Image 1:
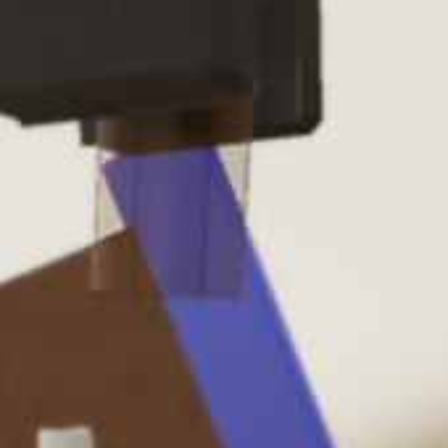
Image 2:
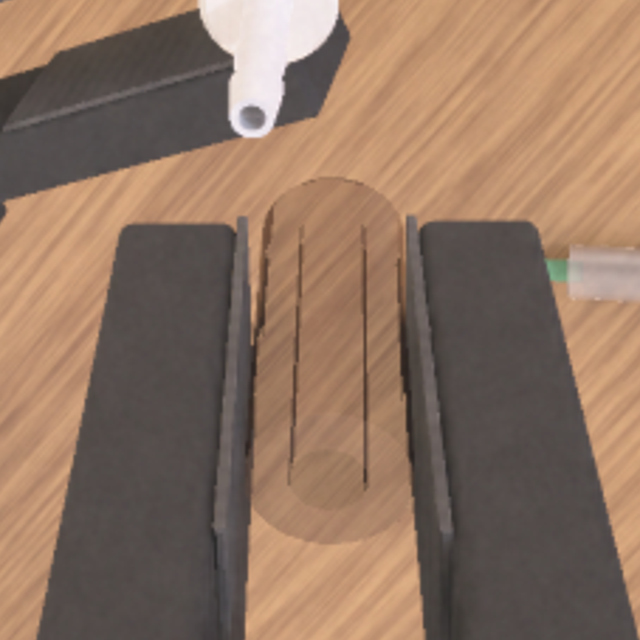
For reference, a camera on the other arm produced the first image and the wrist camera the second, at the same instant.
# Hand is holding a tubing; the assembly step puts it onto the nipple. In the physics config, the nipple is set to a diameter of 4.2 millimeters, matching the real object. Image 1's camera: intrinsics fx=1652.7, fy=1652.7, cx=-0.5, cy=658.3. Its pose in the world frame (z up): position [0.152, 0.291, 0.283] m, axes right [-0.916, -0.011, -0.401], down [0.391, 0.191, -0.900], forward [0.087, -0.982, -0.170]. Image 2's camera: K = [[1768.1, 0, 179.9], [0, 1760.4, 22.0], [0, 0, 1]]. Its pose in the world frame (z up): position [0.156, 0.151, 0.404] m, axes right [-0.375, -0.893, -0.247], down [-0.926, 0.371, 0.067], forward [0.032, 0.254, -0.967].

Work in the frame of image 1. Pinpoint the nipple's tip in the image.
[65, 430]
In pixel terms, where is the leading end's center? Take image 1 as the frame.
[166, 298]
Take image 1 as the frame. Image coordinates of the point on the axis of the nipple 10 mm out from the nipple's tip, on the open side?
[58, 273]
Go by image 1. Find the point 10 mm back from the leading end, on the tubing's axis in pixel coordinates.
[173, 140]
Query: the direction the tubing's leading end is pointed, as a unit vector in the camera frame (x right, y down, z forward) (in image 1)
[-0.03, 0.98, 0.21]
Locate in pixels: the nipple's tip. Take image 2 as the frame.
[252, 118]
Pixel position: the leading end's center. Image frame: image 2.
[332, 234]
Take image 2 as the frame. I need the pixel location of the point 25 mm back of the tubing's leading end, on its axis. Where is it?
[328, 478]
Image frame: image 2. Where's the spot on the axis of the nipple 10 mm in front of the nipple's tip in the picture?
[243, 181]
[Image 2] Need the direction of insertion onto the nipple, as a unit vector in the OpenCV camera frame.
[0.10, -0.39, 0.92]
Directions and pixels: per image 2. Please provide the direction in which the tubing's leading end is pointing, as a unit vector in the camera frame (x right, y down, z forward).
[0.09, -0.46, 0.88]
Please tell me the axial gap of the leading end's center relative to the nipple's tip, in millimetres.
8.2 mm
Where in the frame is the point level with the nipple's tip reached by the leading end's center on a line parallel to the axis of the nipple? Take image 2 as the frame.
[334, 180]
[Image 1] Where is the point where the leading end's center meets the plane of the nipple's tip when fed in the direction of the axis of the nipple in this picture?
[170, 422]
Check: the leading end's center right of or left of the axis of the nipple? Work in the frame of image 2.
right
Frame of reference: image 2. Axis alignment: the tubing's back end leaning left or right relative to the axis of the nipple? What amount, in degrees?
right, 1 degree
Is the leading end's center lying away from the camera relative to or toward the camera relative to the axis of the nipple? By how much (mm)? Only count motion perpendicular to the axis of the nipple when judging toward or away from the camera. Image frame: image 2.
away, 4.6 mm
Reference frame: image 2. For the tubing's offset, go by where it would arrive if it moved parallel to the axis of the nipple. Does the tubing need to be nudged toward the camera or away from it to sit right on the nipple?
Toward it
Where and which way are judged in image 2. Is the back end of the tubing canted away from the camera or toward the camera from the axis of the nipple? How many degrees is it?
away, 5 degrees
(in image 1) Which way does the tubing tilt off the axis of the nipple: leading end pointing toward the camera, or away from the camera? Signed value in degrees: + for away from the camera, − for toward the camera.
1
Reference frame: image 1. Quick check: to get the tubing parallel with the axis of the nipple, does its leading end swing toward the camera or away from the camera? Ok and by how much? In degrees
toward, 1 degree
